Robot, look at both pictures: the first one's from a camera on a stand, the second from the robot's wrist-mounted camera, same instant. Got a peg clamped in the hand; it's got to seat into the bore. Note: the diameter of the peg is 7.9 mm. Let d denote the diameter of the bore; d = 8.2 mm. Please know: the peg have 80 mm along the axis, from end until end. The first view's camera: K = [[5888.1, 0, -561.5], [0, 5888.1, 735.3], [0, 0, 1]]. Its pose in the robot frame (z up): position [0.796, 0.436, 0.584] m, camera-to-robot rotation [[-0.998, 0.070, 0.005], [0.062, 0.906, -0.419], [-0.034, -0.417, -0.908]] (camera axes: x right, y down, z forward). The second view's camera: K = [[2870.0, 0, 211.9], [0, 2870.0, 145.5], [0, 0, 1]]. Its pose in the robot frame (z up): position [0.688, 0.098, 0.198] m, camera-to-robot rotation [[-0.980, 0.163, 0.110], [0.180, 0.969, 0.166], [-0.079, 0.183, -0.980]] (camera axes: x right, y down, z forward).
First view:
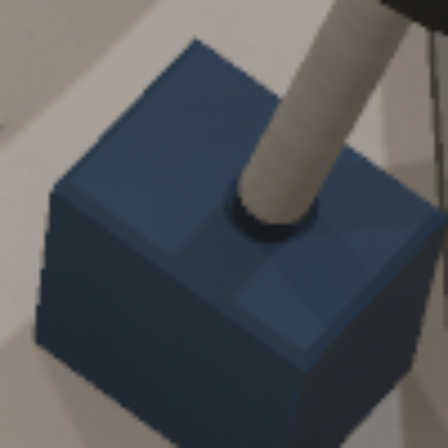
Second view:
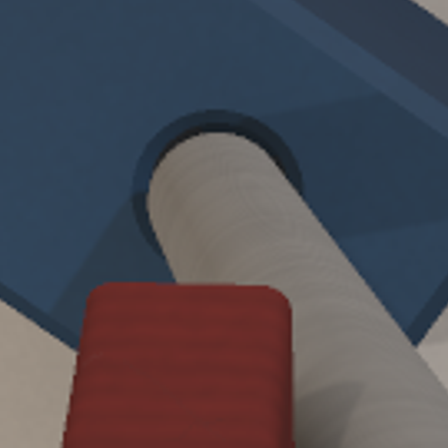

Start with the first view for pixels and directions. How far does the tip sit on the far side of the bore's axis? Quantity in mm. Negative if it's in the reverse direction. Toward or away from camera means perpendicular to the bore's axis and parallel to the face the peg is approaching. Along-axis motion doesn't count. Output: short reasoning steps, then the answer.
The first view: tip at (273, 195), bore at (271, 204)
The second view: tip at (215, 198), bore at (217, 194)
Let g be the gap along the axis, d the offset away from the first view's camera, and s the offset to the right in the first view
s ≈ 0.0 mm
In the first view it looks 1.0 mm out along the axis: 0.5 g + 0.86 d = 1.0
In the second view it looks 0.3 mm out along the axis: 0.21 g - 0.94 d - 0.25 s = 0.3
Solving: g = 1.8 mm, d = 0.1 mm
Answer: +0.1

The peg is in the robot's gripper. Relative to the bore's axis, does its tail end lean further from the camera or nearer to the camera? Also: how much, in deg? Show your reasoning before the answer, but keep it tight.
Tip at (273, 195)
30 mm back along its center line: (354, 47)
If it were straight, that would be at (301, 47)
The difference has a component of 12.0 px further from the camera
At about 8.45 px/mm, that's 12.0 / 8.45 = 1.4 mm
Its tail end leans asin(1.4 / 30) = 3° that way, so its tip points nearer to the camera
Answer: Further, 3 degrees

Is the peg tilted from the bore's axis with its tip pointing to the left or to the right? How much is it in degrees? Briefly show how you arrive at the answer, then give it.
Tip at (273, 195)
30 mm back along its center line: (354, 47)
If it were straight, that would be at (301, 47)
The difference has a component of 51.9 px to the right
At about 9.93 px/mm, that's 51.9 / 9.93 = 5.2 mm
Its tail end leans asin(5.2 / 30) = 10° that way, so its tip points to the left
Answer: Left, 10 degrees
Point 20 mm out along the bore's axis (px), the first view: (289, 108)
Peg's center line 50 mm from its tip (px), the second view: (340, 411)
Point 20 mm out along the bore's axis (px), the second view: (187, 272)
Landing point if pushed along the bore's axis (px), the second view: (217, 192)
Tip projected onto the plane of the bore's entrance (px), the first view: (271, 203)
